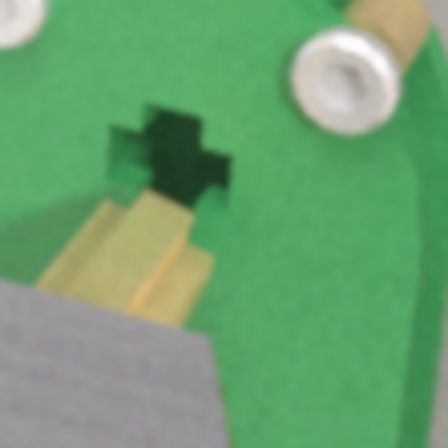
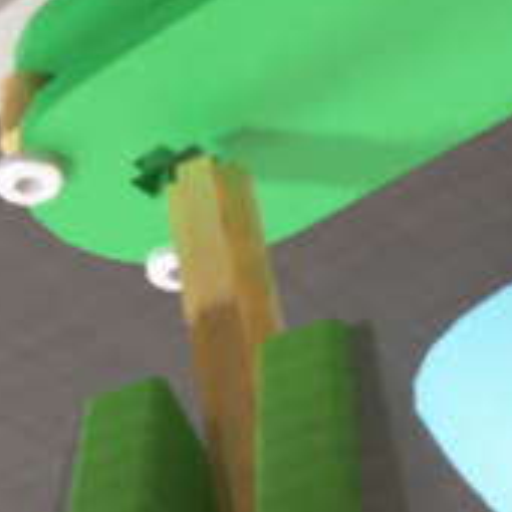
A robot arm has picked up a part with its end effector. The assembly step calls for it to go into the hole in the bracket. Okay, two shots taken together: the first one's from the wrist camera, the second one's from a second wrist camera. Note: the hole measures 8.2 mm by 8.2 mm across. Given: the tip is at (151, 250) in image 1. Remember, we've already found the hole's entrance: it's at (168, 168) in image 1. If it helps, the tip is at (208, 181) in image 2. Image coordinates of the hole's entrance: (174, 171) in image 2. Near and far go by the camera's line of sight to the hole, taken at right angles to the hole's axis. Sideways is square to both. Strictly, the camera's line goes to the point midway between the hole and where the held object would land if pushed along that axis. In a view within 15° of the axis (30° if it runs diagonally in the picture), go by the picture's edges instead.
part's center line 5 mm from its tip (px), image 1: (123, 287)
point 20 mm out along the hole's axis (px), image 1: (49, 313)
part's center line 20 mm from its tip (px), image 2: (245, 375)
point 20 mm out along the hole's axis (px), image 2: (202, 359)
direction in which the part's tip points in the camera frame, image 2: [-0.11, -0.69, 0.71]
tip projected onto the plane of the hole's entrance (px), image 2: (202, 150)
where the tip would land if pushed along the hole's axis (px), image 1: (170, 225)

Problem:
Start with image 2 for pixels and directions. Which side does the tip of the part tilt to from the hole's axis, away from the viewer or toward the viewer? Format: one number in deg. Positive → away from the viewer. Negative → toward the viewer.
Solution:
0.6

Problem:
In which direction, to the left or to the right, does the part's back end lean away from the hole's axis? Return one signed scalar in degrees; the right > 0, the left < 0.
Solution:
1.0

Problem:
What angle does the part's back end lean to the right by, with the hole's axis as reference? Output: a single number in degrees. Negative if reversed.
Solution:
1.0

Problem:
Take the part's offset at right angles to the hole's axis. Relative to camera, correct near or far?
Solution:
Far

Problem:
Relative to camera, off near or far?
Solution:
Near

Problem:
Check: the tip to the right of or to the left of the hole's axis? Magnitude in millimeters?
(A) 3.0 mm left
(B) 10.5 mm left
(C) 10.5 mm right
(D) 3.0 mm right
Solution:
D

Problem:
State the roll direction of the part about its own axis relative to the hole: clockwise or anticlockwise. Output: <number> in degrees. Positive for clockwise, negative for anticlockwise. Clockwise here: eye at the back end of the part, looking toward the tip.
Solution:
14.7
